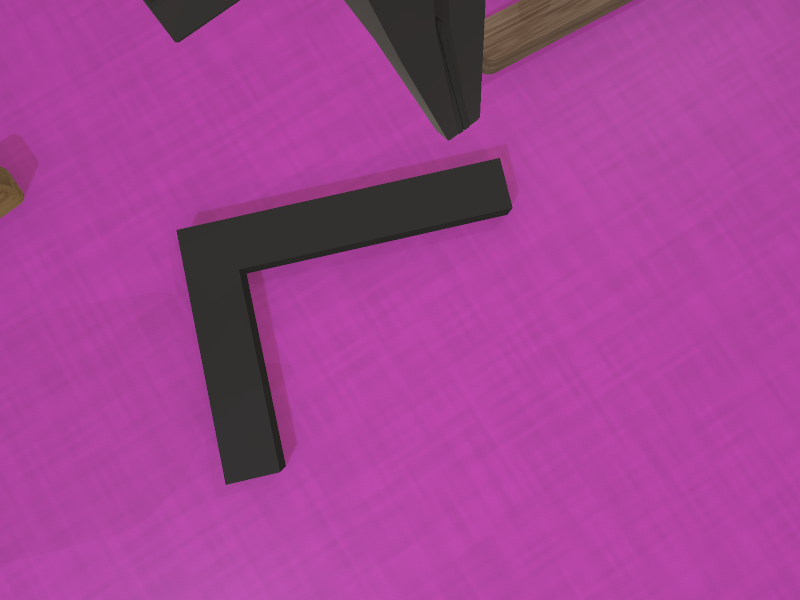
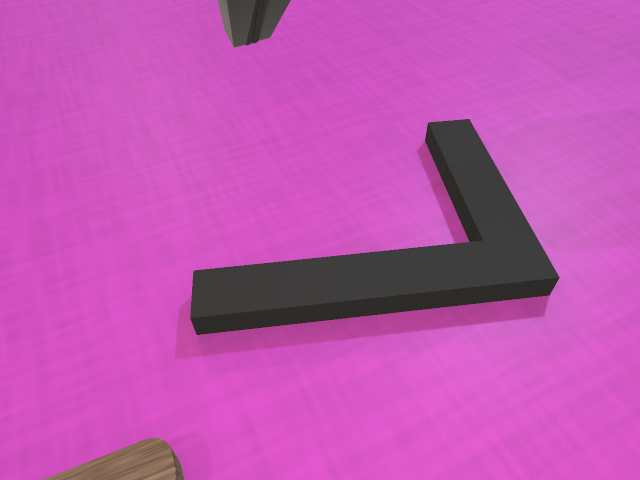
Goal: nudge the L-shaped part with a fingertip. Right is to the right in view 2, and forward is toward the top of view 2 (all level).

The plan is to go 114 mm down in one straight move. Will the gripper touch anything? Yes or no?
Yes
